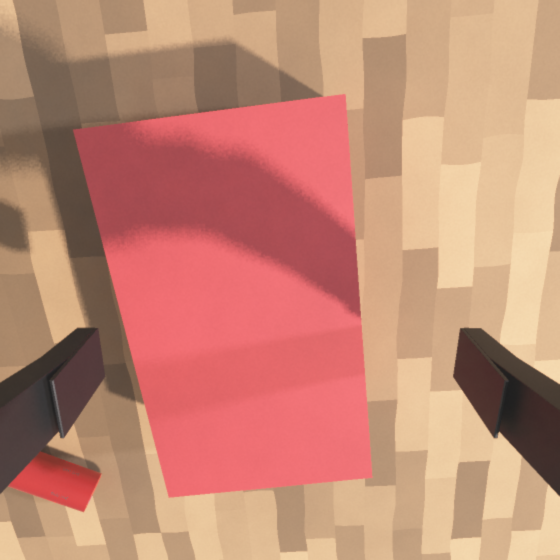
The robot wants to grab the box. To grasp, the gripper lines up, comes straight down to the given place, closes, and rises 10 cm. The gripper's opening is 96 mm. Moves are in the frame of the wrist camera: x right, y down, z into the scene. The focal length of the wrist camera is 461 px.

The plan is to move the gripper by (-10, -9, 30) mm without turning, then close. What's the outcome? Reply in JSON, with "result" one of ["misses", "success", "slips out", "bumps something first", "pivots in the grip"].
{"result": "success"}

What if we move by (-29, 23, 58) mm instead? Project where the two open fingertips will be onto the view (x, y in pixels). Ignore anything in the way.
(86, 386) and (327, 387)

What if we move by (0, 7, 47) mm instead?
(150, 350) and (407, 350)

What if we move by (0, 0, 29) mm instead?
(135, 338) and (422, 339)

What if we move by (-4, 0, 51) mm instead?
(144, 331) and (396, 331)

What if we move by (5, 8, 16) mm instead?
(140, 369) and (452, 369)
